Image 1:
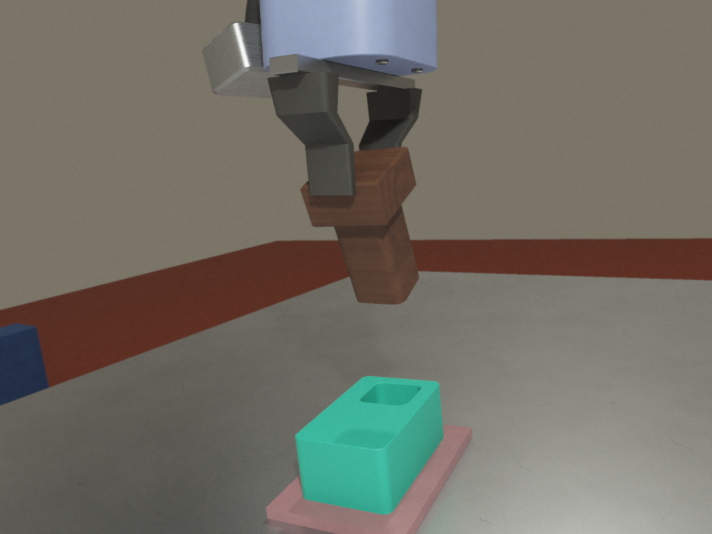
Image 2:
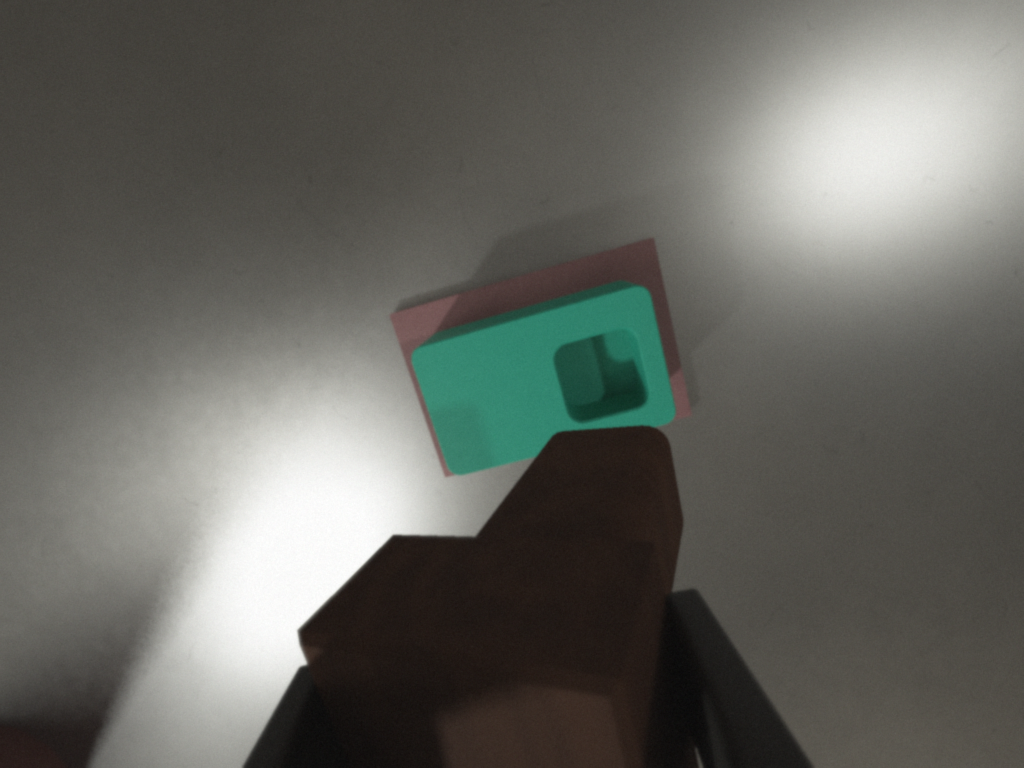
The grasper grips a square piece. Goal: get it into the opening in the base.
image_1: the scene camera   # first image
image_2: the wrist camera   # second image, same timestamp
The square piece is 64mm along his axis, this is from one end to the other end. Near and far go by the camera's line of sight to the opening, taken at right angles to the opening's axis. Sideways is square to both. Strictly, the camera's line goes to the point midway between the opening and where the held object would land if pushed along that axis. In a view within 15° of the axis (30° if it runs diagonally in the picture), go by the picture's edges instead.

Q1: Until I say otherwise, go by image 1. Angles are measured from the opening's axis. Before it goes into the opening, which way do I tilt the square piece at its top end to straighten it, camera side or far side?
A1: Far side
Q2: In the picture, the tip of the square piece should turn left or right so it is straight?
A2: left
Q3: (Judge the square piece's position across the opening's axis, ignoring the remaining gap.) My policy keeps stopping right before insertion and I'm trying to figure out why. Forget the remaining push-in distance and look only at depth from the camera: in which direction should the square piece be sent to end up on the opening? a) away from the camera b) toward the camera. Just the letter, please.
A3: a
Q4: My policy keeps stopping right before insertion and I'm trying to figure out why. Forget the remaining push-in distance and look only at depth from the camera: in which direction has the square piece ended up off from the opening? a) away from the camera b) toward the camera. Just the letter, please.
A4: b
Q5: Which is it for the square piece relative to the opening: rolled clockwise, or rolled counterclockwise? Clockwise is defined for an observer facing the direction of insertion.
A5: clockwise
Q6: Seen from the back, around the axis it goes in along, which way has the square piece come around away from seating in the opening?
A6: Clockwise
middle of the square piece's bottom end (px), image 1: [388, 287]
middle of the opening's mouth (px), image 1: [390, 392]
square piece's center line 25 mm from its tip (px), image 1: [375, 243]
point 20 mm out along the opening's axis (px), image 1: [386, 356]
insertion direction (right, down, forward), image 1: [0.11, 0.98, 0.18]
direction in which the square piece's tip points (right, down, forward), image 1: [0.26, 0.83, 0.49]
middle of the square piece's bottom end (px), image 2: [613, 484]
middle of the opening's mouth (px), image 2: [602, 376]
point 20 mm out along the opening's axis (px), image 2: [611, 393]
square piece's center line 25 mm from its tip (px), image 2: [581, 558]
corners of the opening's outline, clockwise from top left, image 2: [551, 348], [634, 325], [652, 404], [572, 425]
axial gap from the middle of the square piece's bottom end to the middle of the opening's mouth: 57.9 mm
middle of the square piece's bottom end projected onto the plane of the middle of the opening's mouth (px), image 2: [585, 405]
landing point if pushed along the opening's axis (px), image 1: [399, 399]
